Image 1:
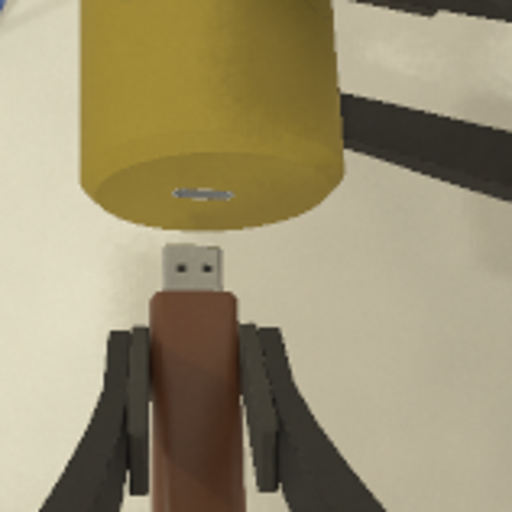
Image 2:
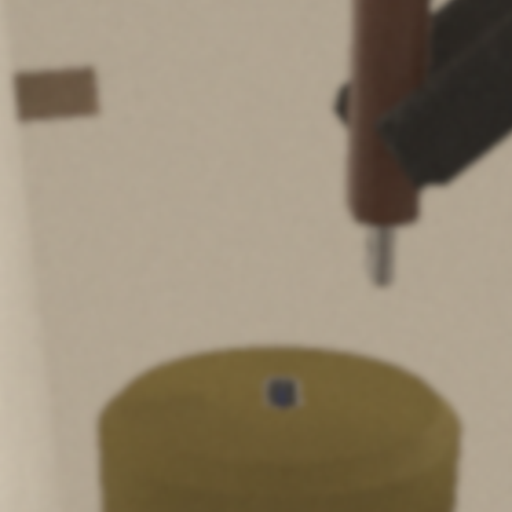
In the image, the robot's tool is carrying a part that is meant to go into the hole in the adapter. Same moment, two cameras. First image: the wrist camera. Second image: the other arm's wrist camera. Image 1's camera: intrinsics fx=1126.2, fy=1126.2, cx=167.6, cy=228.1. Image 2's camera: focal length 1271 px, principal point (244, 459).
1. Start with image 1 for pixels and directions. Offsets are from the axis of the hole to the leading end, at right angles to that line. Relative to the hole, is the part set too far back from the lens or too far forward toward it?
Too far forward toward the lens, 11 mm.
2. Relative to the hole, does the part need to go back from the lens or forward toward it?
Back from the lens, 11 mm.
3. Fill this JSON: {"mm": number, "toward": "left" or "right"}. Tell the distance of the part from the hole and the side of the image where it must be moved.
{"mm": 2, "toward": "right"}
